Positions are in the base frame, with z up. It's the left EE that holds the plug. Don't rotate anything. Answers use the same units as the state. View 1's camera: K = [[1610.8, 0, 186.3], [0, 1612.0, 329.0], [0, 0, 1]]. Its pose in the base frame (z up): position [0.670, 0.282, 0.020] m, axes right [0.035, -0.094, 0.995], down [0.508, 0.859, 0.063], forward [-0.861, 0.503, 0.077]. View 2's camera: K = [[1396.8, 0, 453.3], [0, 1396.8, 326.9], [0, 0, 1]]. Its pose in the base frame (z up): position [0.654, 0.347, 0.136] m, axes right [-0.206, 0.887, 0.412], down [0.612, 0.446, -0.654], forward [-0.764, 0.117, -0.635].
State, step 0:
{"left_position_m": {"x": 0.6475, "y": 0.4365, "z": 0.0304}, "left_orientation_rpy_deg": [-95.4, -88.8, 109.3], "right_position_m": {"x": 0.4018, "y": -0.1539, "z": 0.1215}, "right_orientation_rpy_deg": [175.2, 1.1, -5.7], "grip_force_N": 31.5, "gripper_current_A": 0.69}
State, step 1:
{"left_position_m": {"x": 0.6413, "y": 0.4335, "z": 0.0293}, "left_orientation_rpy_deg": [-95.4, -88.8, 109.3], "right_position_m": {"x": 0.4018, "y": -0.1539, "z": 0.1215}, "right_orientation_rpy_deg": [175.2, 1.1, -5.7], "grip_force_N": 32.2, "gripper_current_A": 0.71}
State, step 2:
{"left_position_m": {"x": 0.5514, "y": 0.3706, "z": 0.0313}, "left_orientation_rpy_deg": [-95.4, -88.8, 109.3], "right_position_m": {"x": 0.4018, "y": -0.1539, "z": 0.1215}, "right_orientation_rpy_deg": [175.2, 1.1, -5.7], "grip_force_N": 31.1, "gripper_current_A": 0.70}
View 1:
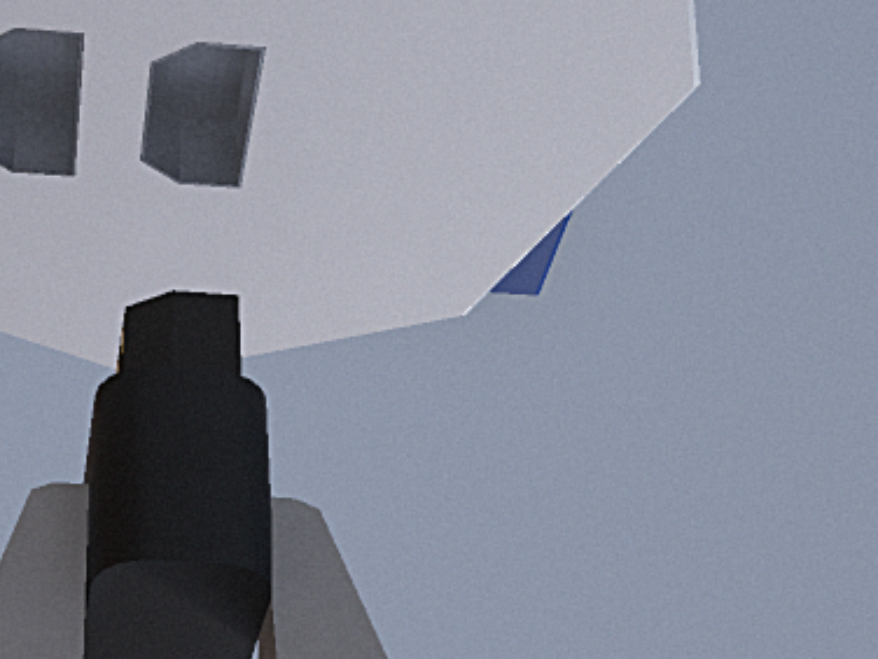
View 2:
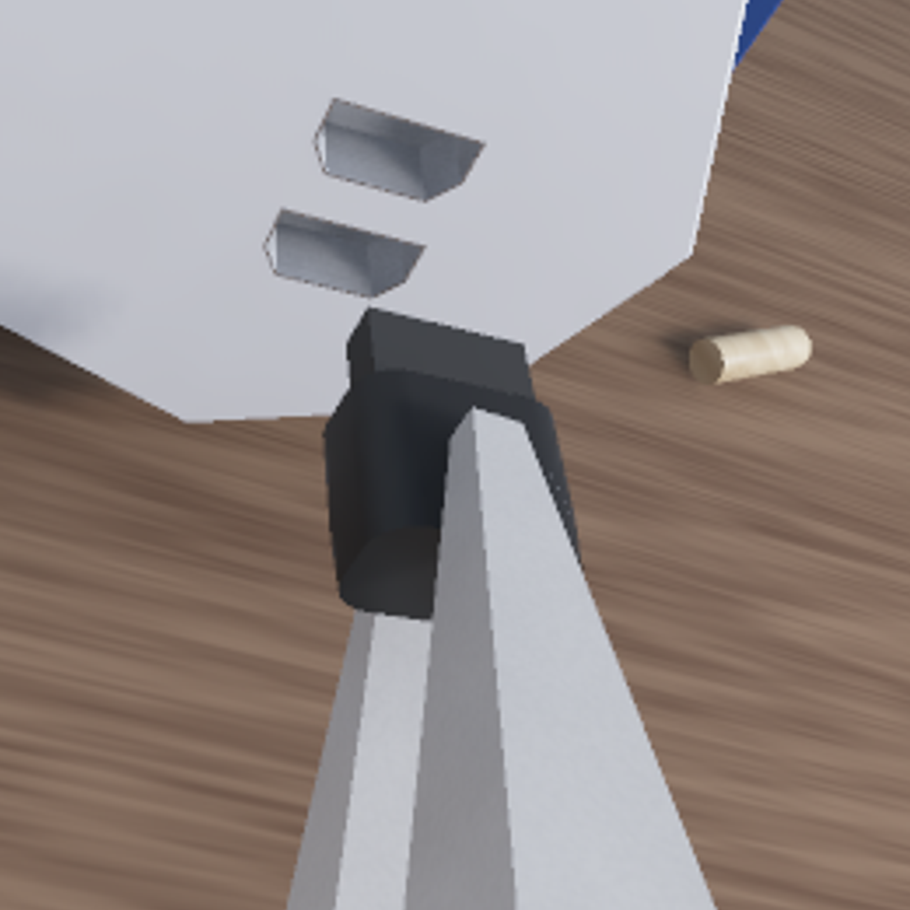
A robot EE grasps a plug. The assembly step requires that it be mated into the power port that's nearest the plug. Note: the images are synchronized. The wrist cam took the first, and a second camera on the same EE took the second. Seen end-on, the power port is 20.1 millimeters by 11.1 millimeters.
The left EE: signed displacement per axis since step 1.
{"x": -0.0899, "y": -0.0629, "z": 0.0020}

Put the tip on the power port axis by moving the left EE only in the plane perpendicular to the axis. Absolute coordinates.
{"x": 0.5524, "y": 0.3677, "z": 0.0339}
